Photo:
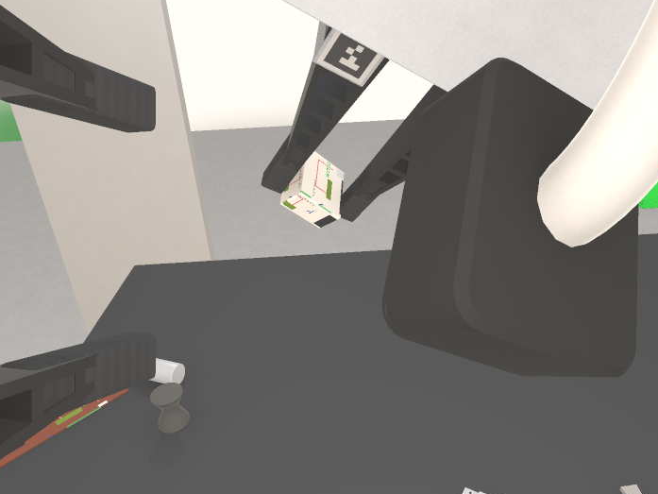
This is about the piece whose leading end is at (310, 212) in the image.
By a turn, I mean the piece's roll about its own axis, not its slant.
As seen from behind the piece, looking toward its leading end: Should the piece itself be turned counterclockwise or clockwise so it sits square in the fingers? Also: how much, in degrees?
Clockwise, 18°
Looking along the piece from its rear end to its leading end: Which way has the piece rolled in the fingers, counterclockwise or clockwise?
Counterclockwise
